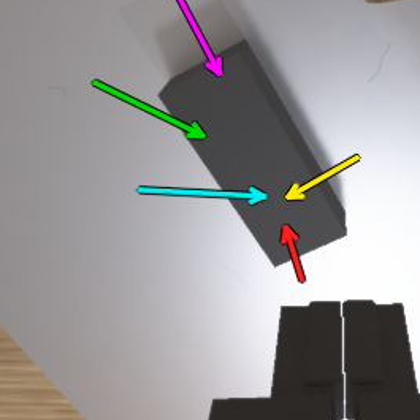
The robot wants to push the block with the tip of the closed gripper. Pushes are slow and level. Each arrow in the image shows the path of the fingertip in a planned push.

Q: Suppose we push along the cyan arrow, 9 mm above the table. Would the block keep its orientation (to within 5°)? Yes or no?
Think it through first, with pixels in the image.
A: The push goes from (139, 190) to (263, 196).
In the image, it goes mostly right.
The center of mass is at (260, 159).
The push's line passes below the center of mass.
Pushing right, below the center of mass, turns it counterclockwise.
Answer: No
